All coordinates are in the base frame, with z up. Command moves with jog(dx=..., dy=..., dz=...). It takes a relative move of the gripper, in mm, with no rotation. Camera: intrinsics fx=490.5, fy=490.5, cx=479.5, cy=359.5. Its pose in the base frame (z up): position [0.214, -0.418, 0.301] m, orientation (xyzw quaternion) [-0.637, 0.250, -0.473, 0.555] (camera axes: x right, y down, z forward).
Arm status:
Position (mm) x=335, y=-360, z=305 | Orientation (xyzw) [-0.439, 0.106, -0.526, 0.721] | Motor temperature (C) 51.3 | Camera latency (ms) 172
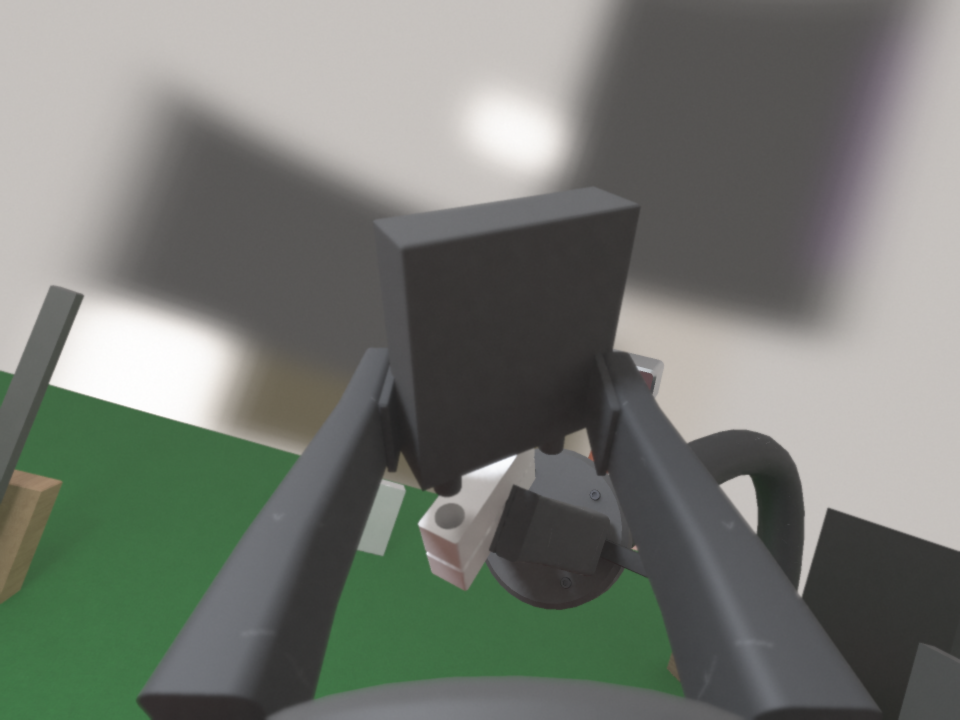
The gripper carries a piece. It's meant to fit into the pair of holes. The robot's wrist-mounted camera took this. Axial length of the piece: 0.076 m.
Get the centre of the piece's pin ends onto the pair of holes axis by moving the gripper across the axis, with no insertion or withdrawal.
jog(dx=-1, dy=7, dz=-1)
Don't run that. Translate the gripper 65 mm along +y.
jog(dx=0, dy=65, dz=0)
